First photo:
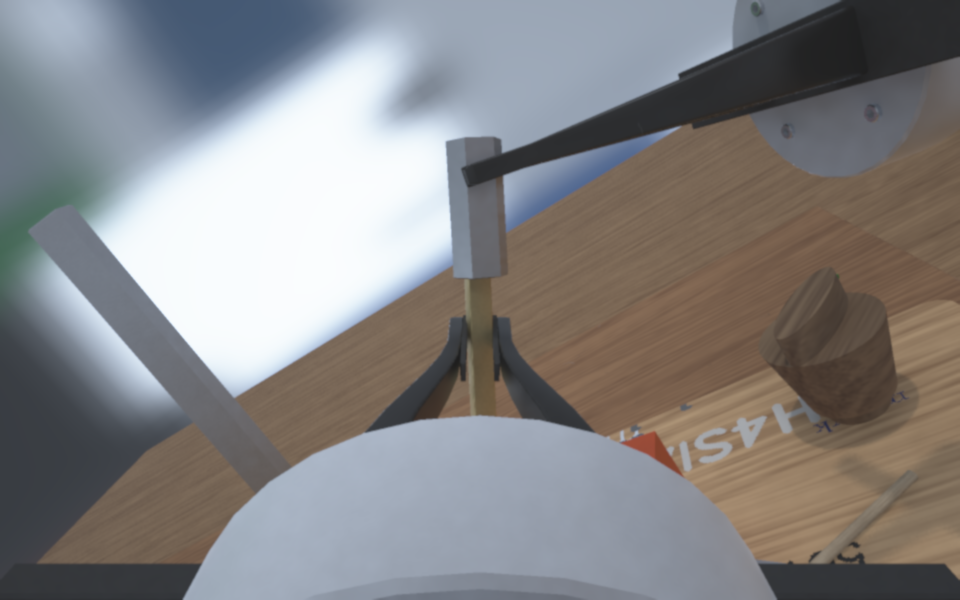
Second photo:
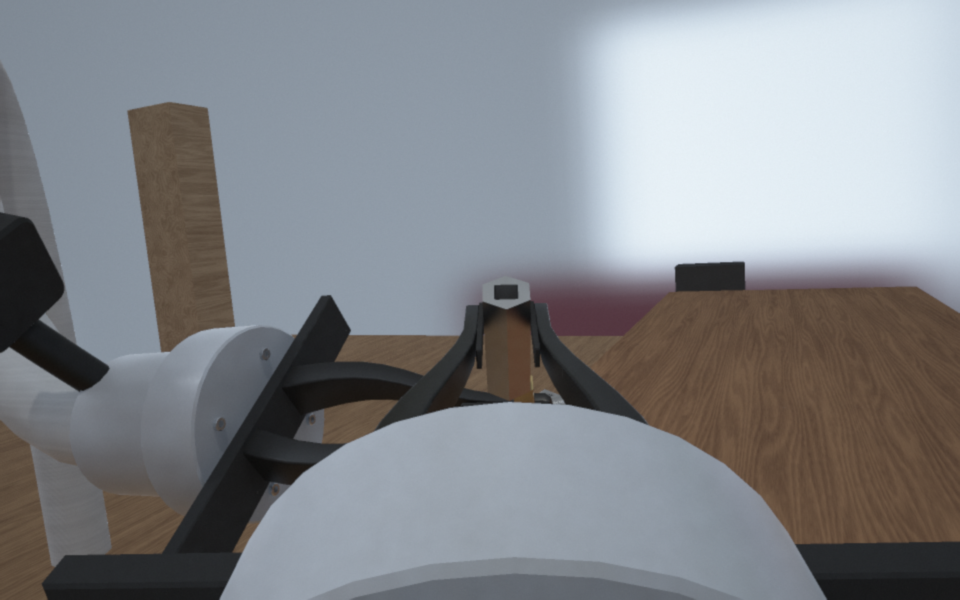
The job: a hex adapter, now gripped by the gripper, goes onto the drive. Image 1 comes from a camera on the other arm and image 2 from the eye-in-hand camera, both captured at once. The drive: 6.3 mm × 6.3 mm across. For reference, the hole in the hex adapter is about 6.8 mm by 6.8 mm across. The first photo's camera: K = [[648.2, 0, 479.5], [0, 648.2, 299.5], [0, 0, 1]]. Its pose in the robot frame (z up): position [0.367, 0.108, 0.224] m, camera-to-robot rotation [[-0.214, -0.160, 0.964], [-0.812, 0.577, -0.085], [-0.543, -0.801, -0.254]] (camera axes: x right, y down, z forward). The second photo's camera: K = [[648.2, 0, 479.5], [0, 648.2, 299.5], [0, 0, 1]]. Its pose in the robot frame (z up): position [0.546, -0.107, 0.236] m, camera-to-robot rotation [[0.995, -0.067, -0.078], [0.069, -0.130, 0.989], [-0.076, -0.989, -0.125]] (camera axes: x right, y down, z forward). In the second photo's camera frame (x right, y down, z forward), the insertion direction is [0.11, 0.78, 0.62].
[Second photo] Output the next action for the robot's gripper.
Tilt the hex adapter's rear end 3.5 deg left, pivoting on its leading end. Move the hex adapter 4.3 mm right. Then push it straight on.
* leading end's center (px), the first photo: [481, 276]
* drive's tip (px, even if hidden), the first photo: [477, 276]
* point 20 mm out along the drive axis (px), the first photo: [474, 203]
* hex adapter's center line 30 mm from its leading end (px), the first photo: [474, 163]
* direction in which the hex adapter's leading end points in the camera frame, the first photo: [0.06, 0.99, 0.12]
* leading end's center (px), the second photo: [508, 383]
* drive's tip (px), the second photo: [522, 383]
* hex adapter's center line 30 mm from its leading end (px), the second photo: [506, 308]
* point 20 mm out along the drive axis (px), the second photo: [517, 335]
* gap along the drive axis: 0.5 mm
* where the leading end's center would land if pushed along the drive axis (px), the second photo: [509, 384]
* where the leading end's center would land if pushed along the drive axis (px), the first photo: [481, 278]
